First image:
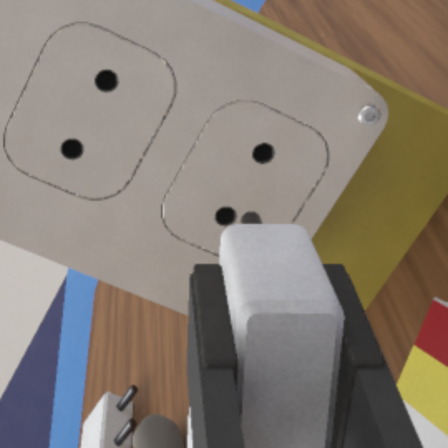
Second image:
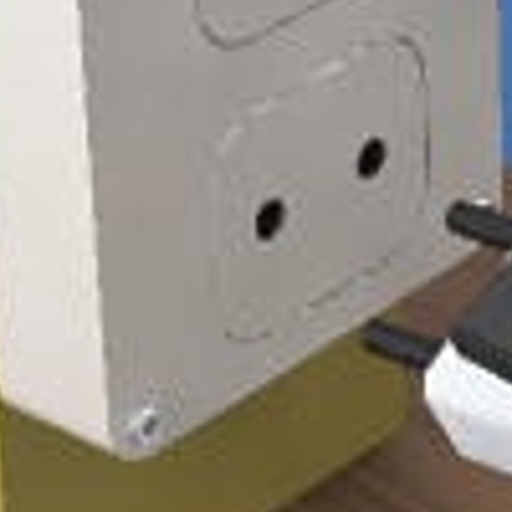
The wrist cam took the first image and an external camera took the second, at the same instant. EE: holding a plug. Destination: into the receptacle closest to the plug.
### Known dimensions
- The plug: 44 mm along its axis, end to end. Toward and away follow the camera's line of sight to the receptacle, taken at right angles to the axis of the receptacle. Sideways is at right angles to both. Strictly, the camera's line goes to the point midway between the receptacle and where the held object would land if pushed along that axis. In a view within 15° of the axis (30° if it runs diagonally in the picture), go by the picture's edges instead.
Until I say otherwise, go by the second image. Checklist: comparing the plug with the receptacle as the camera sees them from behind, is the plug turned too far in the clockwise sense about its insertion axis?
No
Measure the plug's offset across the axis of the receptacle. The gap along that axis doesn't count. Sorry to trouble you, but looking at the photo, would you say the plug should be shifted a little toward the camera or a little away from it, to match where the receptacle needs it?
away
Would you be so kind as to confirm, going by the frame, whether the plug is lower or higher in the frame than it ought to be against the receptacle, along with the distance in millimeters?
Lower, 5.3 mm
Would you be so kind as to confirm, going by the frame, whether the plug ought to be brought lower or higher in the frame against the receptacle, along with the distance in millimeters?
Higher, 5.3 mm
